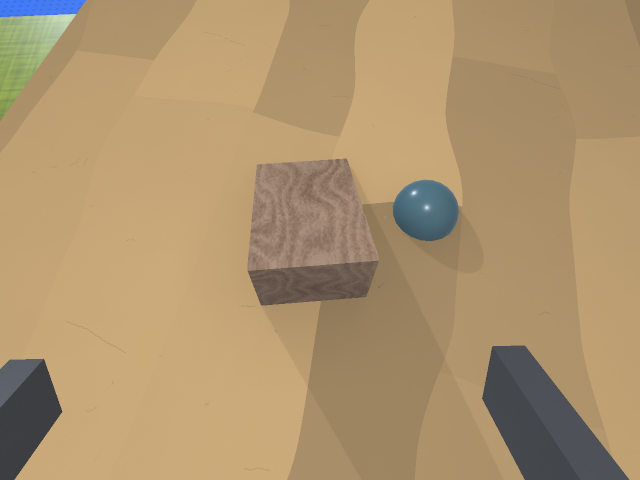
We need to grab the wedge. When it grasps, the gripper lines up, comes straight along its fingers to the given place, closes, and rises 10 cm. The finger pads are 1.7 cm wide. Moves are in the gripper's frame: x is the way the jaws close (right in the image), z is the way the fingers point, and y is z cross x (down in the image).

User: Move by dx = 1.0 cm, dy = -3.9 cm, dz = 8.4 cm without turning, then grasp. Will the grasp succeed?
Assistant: No.

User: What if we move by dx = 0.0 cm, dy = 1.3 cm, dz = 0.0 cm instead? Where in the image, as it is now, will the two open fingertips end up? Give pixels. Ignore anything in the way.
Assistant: (69, 422) and (478, 409)
